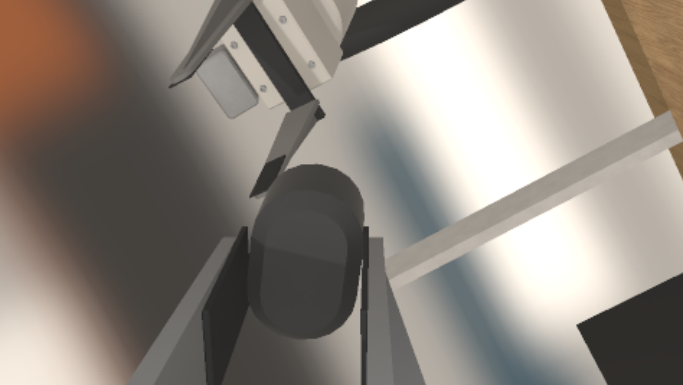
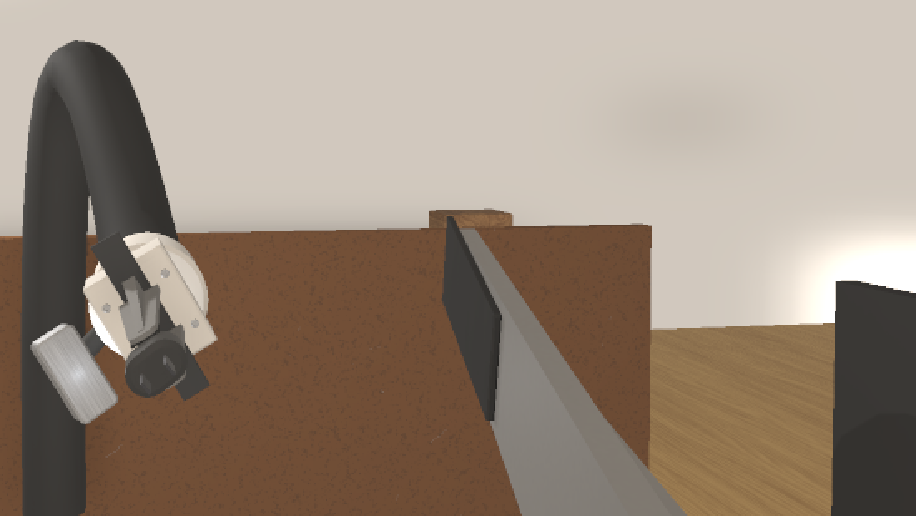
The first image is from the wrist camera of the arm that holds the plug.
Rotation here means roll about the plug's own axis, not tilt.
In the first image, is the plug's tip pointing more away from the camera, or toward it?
away
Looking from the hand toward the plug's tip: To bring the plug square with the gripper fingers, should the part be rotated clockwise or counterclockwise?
counterclockwise
